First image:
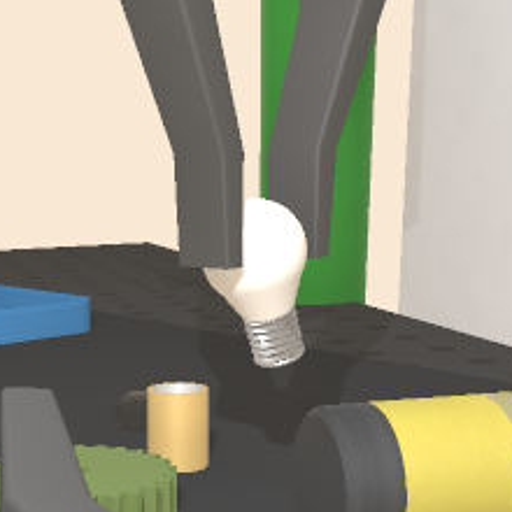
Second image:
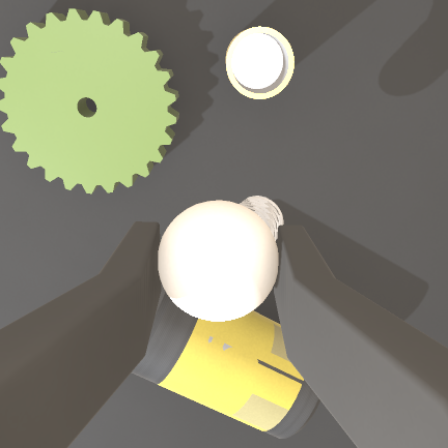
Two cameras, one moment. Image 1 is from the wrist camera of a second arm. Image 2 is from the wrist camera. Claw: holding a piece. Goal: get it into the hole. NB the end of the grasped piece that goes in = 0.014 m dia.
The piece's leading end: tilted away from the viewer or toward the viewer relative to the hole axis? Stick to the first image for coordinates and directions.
Away
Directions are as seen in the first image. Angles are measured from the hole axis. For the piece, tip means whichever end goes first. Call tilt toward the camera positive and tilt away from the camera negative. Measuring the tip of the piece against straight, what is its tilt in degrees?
-16°
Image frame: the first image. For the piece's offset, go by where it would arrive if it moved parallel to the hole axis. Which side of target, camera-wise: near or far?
Near.
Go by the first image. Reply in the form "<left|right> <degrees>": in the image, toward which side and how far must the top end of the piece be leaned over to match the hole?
right 14
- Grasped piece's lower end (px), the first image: [279, 355]
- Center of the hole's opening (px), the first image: [177, 388]
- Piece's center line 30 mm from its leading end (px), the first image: [253, 253]
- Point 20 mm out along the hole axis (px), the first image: [177, 322]
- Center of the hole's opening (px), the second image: [260, 63]
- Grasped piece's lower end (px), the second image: [259, 219]
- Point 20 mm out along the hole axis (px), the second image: [265, 67]
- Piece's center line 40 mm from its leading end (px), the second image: [200, 278]
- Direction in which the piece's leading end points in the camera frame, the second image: [0.33, -0.37, 0.87]
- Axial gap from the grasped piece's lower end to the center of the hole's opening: 1.46 cm
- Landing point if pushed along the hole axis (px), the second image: [256, 204]
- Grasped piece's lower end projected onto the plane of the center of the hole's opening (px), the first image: [278, 408]
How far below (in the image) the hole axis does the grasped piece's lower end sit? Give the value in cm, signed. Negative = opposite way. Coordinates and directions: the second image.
3.90
